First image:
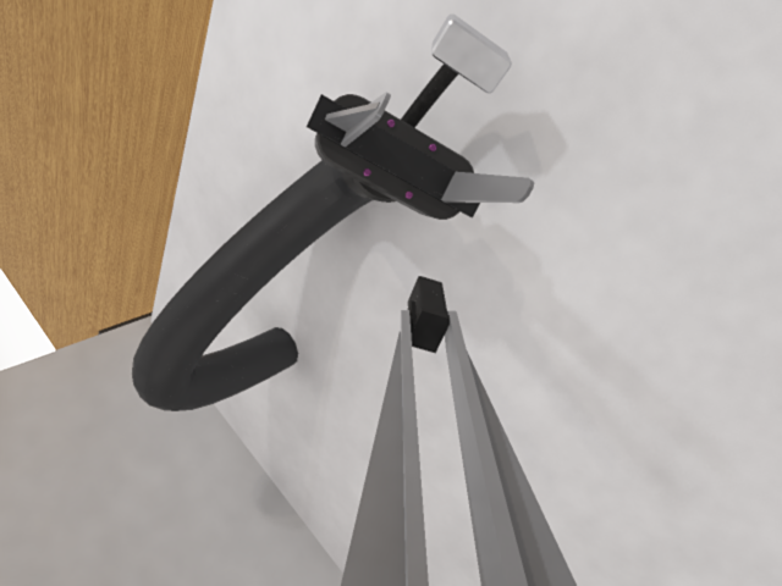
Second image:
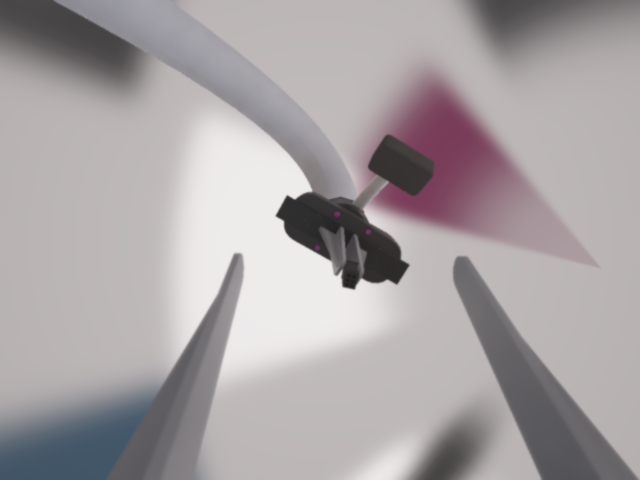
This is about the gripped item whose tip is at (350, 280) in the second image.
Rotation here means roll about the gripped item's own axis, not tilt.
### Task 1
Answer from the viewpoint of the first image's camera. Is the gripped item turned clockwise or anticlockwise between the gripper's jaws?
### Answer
Clockwise
